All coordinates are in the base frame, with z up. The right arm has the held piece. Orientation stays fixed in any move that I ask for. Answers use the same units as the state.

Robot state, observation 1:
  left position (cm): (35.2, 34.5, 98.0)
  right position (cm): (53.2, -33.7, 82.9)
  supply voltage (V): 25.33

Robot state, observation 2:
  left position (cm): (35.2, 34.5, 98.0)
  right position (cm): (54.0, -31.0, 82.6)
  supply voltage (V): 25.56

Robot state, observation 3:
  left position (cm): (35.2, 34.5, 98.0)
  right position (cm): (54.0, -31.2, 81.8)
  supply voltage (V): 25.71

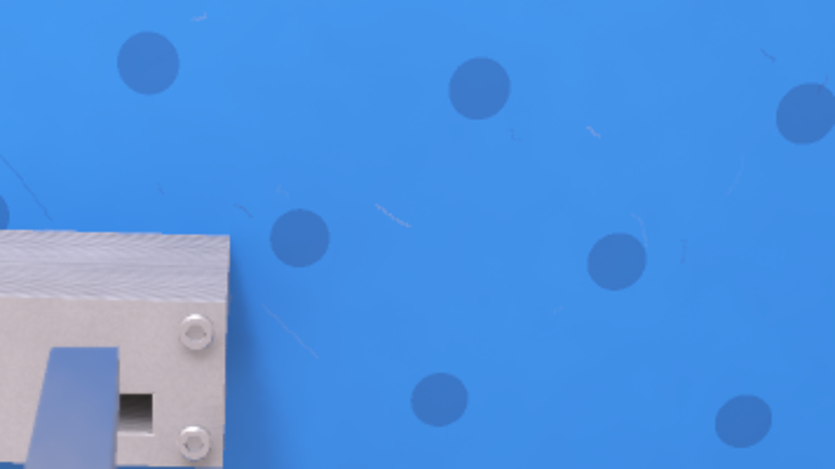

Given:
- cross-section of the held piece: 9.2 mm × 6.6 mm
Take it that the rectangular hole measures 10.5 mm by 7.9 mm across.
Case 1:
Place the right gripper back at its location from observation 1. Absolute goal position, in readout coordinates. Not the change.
(53.2, -33.7, 82.9)
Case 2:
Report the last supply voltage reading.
25.71 V
